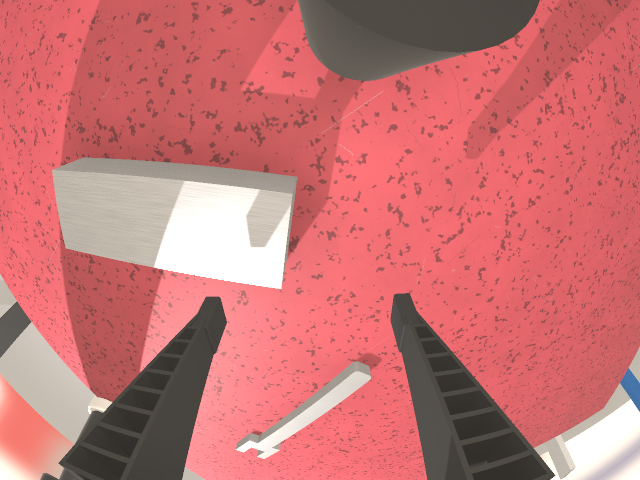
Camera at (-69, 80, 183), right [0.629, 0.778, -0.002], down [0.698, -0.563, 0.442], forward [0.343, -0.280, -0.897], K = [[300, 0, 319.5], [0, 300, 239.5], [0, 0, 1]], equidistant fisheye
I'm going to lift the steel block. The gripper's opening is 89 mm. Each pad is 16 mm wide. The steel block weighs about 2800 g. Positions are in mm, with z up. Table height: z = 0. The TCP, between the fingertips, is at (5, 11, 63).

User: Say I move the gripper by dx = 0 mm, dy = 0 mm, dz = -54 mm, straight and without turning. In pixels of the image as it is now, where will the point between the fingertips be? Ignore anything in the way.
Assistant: (309, 258)

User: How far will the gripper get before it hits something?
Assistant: About 28 mm

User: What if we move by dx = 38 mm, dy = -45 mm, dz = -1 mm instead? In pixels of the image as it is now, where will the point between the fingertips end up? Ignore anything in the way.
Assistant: (291, 377)

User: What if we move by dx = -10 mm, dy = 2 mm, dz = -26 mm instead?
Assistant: (299, 269)

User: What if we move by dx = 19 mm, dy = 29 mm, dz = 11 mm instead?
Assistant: (376, 319)

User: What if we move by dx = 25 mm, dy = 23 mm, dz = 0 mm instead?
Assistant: (371, 316)
